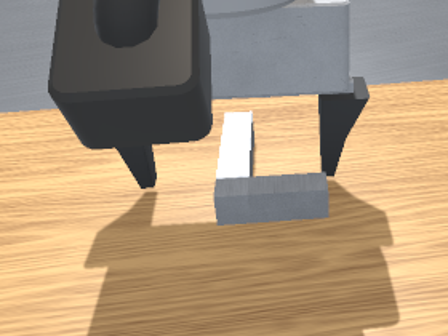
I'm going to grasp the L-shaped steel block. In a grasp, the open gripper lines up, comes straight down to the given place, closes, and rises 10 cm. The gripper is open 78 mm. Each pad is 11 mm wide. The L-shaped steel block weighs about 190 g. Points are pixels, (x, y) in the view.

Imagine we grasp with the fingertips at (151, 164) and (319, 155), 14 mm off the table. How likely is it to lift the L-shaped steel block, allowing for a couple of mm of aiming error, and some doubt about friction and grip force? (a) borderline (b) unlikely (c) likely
a
